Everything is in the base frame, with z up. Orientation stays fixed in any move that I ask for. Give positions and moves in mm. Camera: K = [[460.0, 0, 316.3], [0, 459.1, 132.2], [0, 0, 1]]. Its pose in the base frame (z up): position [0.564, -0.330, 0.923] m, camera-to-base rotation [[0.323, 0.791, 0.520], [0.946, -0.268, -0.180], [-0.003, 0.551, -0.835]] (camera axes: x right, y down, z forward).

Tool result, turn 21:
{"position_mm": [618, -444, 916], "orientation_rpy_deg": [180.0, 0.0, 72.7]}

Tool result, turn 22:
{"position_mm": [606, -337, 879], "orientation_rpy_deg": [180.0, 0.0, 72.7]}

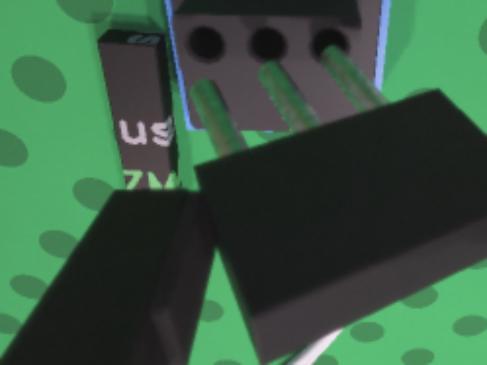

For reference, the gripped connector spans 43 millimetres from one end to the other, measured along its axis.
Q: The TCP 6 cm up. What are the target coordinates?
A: [606, -337, 939]
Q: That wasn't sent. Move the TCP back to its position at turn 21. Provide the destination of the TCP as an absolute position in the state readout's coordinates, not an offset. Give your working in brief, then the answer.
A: Now at [606, -337, 879]
Move by [12, -107, 37]
x: 606 + 12 = 618
y: -337 - 107 = -444
z: 879 + 37 = 916
Final answer: [618, -444, 916]
